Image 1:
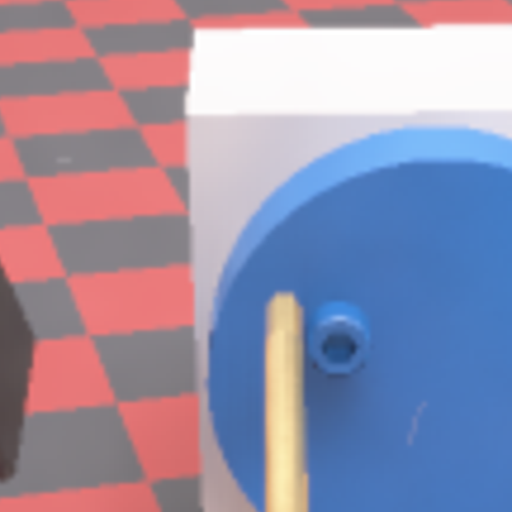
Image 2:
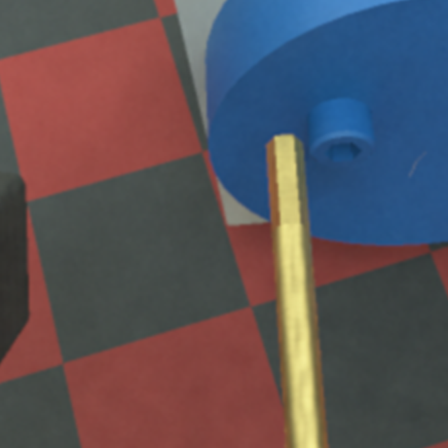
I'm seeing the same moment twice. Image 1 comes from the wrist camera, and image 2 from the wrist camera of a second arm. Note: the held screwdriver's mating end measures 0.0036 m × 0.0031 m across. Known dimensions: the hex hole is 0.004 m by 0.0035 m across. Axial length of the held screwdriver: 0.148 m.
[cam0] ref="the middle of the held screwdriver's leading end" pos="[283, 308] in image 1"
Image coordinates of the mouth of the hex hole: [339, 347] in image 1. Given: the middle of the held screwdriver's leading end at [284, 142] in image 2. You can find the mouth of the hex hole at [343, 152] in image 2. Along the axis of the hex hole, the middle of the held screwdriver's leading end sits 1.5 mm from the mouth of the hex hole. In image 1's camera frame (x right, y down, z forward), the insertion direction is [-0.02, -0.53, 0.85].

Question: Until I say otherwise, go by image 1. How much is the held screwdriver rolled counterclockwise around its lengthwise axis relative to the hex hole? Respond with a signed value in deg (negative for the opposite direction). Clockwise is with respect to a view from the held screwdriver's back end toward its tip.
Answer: -2.1
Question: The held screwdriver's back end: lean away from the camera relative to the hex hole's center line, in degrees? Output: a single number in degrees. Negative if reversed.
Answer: 0.0
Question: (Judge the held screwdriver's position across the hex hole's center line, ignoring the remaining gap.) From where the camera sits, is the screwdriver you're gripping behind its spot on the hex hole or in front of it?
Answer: In front
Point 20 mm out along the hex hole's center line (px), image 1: [345, 430]
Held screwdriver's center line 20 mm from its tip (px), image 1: [285, 388]
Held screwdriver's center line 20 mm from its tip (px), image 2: [298, 331]
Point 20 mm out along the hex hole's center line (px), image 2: [361, 332]
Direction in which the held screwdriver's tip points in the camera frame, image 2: [-0.09, -0.89, 0.46]
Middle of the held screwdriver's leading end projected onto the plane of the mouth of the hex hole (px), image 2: [283, 129]
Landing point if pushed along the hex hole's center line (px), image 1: [283, 302]
